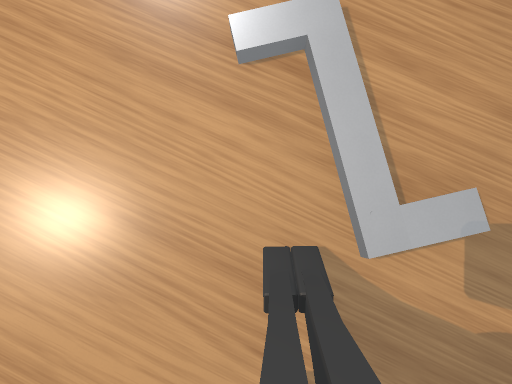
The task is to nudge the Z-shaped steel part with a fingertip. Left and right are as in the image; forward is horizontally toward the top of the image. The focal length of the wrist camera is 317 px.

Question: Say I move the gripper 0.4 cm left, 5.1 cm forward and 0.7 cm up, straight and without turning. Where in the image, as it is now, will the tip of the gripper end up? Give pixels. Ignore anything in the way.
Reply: [280, 125]

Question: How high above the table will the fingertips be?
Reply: 1.1 cm

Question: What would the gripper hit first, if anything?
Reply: Nothing
